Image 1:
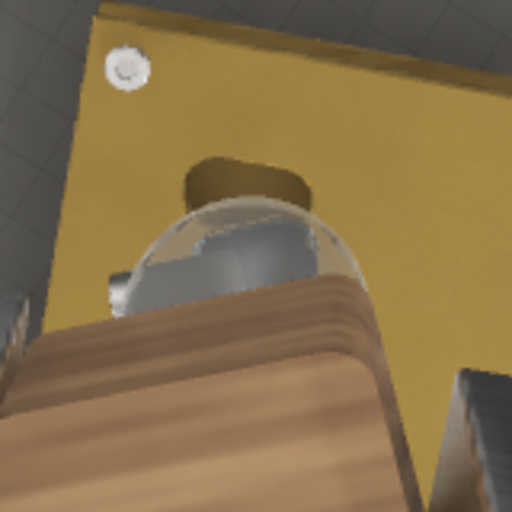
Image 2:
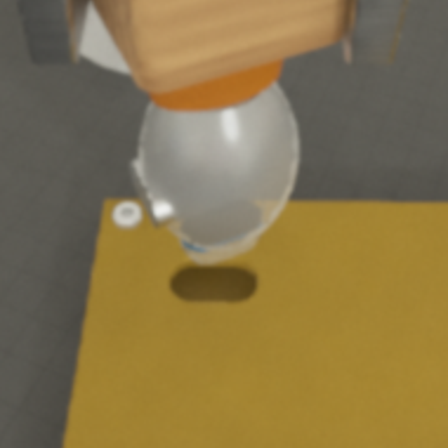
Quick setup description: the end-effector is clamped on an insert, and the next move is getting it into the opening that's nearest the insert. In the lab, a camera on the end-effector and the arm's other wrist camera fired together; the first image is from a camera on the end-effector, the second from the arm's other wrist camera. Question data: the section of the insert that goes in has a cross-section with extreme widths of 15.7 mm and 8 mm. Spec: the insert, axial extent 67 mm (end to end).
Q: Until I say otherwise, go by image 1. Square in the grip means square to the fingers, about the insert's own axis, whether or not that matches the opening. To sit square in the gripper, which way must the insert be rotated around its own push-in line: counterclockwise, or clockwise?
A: It must be rotated clockwise, by 23.2 degrees.

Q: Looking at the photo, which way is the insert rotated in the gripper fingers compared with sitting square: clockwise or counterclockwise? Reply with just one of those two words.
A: counterclockwise

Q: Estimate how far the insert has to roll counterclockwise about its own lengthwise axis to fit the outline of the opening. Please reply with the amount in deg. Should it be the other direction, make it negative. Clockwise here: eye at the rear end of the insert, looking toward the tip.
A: -24.6

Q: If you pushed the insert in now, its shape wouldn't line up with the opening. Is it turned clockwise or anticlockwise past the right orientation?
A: It's turned anticlockwise past it.

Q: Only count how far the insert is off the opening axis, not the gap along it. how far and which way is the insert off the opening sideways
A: 1.7 mm right

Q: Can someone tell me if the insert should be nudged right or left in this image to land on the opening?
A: It should be nudged left.

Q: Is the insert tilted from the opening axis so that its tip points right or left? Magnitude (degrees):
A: right, 1.2°

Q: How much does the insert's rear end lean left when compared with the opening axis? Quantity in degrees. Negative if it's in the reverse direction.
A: 1.2

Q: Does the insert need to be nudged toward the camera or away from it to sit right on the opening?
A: Toward it

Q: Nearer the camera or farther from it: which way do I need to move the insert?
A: Nearer the camera.

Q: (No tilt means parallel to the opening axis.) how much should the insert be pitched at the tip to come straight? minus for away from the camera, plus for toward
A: +2.3°

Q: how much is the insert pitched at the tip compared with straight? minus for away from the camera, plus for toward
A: -2.3°

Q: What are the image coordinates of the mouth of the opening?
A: (247, 198)

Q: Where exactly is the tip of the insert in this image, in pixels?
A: (256, 245)

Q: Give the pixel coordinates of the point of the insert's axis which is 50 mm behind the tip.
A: (226, 444)

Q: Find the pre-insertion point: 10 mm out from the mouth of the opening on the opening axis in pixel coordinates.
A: (243, 228)

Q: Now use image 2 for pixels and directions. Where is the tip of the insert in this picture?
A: (222, 244)

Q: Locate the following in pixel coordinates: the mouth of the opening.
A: (213, 279)

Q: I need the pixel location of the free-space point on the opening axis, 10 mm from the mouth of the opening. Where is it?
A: (213, 245)

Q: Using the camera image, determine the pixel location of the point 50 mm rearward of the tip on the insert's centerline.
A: (214, 20)

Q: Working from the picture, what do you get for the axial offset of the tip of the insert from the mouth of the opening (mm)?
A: 11.5 mm

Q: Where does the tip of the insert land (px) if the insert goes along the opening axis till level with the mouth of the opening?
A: (222, 284)

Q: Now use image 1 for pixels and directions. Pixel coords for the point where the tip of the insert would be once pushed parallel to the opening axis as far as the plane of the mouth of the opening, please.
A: (259, 209)

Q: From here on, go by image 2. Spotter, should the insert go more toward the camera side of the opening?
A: No

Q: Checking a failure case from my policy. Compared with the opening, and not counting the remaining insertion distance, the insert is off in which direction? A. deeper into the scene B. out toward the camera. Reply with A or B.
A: B
